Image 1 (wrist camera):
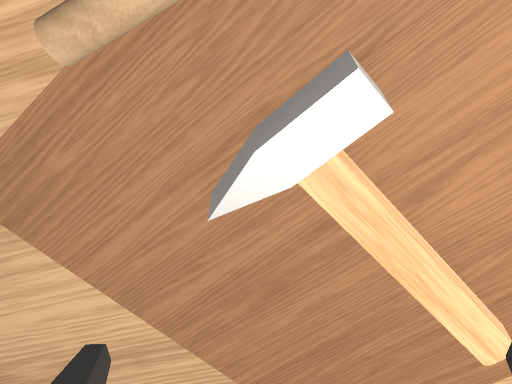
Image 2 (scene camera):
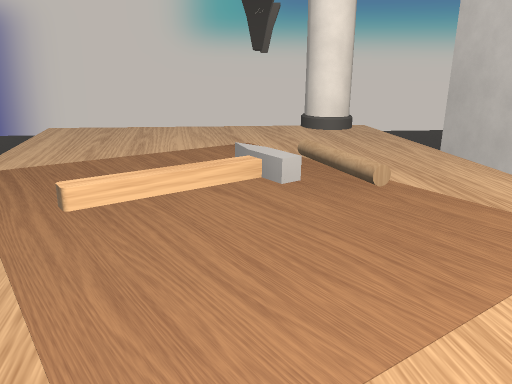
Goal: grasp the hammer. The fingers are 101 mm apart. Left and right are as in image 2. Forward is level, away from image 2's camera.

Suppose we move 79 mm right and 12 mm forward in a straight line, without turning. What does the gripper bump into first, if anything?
Nothing
